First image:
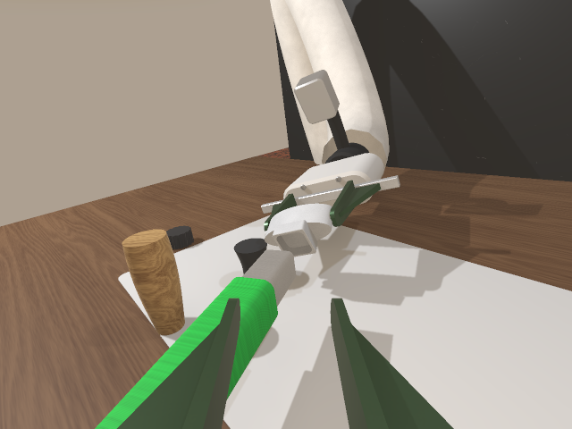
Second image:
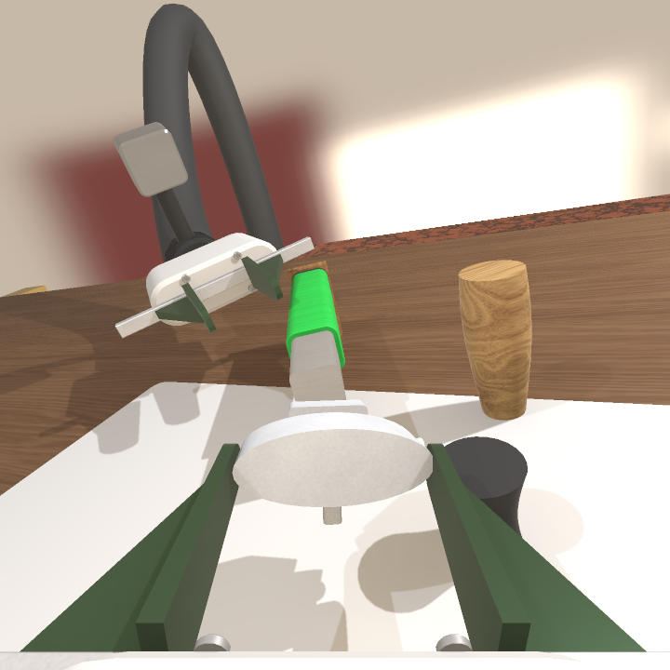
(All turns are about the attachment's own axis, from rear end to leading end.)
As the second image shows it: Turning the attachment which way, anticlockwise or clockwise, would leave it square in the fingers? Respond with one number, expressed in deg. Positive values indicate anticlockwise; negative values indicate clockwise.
-1

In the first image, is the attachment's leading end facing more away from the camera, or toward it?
toward
